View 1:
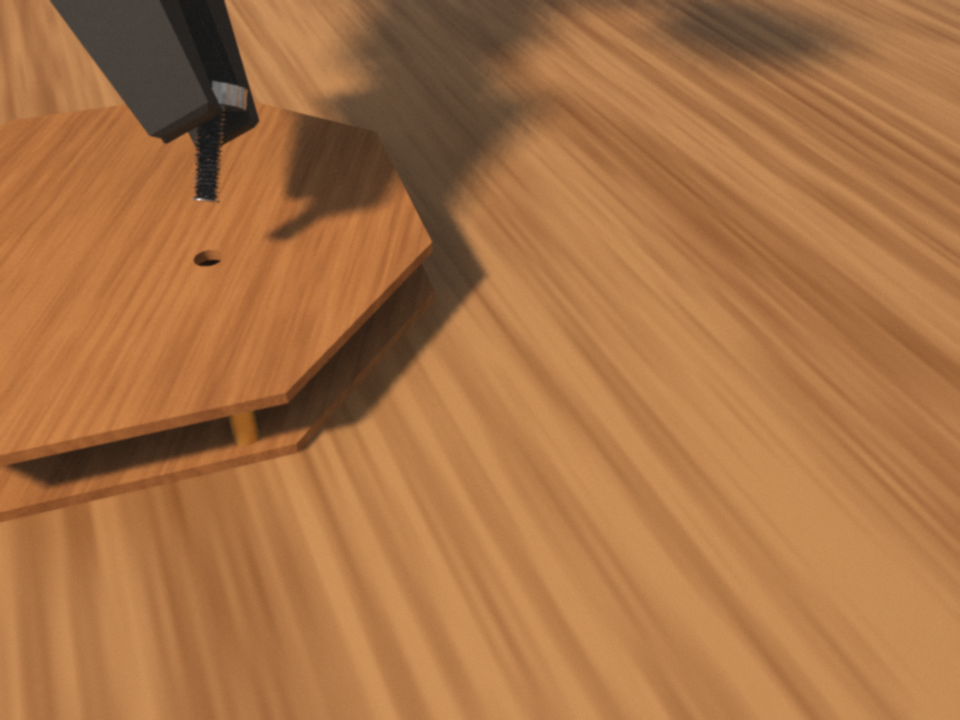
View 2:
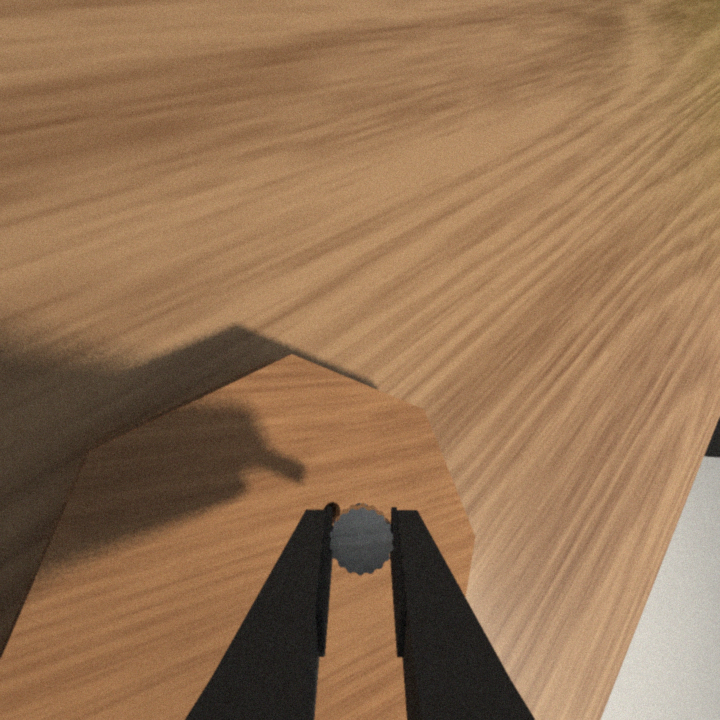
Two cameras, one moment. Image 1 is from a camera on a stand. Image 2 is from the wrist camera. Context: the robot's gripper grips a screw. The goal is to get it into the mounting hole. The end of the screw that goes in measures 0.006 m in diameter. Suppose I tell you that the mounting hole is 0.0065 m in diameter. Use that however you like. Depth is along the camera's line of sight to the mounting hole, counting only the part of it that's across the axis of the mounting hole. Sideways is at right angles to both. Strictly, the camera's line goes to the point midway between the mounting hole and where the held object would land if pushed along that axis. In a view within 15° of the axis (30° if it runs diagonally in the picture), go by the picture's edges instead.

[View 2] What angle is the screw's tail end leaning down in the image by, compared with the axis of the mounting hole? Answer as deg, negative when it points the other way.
14
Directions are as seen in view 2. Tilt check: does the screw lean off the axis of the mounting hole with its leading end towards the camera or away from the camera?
away
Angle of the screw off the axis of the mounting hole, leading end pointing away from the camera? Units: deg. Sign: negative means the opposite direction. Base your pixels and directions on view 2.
32
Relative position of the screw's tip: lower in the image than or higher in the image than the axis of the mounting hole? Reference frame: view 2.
higher
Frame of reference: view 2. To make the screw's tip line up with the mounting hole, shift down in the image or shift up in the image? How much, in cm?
0.30 cm down
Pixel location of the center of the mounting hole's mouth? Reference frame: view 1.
x=208, y=258
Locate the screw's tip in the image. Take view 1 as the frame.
x=205, y=201
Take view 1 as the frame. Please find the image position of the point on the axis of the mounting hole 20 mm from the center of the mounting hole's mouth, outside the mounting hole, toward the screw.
x=189, y=180
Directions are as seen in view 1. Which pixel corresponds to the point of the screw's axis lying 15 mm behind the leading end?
x=209, y=129
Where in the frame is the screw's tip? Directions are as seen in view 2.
x=361, y=513
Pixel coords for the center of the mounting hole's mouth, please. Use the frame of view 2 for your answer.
x=331, y=513
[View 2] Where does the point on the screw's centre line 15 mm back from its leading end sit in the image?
x=361, y=529
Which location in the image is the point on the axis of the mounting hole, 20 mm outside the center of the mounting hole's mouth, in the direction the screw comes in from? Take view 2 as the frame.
x=369, y=528
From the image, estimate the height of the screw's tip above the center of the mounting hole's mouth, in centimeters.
1.55
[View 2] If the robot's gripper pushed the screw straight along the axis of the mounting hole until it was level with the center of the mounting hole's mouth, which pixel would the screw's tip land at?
x=333, y=502
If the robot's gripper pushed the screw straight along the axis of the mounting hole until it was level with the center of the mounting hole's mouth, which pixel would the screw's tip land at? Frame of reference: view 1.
x=219, y=260
